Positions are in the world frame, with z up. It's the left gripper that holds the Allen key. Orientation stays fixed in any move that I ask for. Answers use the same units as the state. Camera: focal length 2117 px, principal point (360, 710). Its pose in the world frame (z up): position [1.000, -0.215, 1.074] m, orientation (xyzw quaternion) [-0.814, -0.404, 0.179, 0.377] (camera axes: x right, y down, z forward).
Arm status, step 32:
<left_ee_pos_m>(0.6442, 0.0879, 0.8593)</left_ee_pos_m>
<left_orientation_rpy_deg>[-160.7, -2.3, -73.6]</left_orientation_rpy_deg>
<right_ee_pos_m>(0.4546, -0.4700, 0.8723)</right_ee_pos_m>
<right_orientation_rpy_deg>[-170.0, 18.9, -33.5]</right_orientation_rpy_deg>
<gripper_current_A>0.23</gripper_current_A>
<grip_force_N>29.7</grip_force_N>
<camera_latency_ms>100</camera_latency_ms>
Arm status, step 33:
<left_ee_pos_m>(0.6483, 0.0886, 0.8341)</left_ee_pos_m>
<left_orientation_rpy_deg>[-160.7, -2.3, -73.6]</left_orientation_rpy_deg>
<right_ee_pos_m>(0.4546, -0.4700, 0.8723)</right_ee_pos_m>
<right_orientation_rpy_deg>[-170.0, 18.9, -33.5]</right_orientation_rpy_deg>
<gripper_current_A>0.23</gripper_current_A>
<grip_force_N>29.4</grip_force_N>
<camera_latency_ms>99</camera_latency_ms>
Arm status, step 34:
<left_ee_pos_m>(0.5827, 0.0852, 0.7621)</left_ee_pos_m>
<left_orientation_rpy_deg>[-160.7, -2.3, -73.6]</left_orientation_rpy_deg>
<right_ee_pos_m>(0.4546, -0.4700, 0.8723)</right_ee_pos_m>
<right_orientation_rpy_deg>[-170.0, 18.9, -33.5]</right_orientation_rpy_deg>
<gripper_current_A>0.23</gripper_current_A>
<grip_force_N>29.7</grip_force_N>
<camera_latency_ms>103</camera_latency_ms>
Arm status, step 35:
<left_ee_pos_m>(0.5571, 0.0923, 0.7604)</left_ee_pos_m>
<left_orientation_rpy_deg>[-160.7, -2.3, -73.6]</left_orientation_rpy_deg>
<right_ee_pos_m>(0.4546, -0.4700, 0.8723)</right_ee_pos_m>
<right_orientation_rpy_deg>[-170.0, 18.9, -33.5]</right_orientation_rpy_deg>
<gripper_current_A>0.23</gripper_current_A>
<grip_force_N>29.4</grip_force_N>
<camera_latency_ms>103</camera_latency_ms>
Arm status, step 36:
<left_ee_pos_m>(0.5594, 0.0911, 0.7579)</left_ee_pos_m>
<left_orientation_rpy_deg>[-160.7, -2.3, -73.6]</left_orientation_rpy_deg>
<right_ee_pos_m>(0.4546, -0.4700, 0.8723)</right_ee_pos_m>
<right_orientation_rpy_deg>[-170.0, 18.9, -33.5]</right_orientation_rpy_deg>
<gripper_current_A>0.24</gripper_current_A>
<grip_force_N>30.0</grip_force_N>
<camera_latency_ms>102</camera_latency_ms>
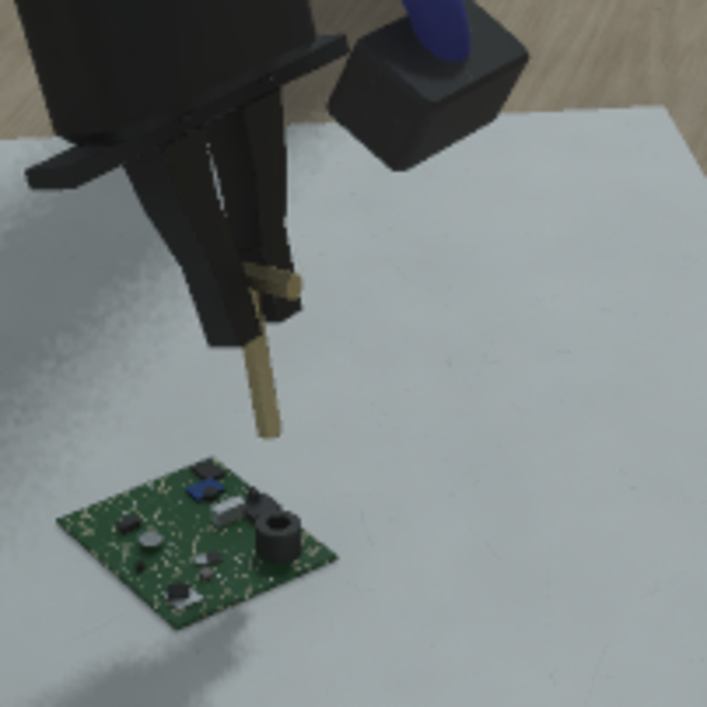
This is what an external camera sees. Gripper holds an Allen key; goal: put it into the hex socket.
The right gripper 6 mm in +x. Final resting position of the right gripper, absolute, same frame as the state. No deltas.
(0.4606, -0.4700, 0.8723)

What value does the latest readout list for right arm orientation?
[-170.0, 18.9, -33.5]
